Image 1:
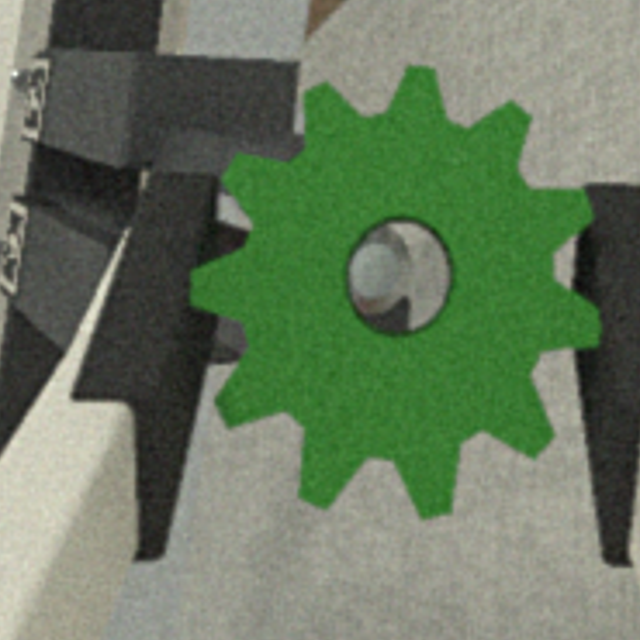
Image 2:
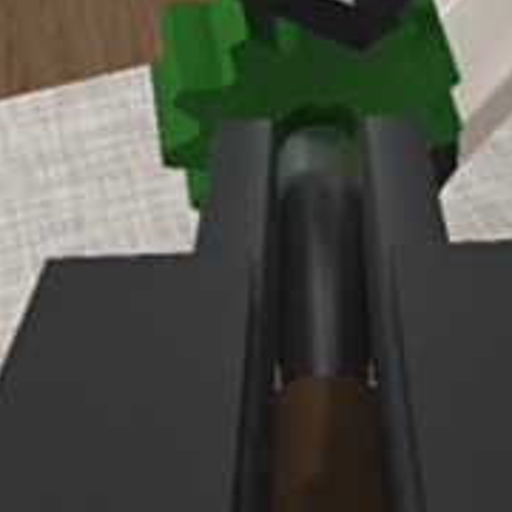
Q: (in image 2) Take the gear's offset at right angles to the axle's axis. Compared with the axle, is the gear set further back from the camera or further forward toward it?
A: Further back
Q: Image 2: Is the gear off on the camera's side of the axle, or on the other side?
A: the other side
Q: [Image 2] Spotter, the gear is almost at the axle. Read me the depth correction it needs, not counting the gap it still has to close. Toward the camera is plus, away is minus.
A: +1 mm
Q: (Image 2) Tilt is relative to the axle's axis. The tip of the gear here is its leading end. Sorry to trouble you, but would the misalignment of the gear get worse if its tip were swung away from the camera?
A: Yes
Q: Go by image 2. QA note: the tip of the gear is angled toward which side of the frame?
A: Right
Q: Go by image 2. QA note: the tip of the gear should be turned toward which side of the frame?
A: Left
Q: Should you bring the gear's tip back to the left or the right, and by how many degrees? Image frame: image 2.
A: The left, 9°
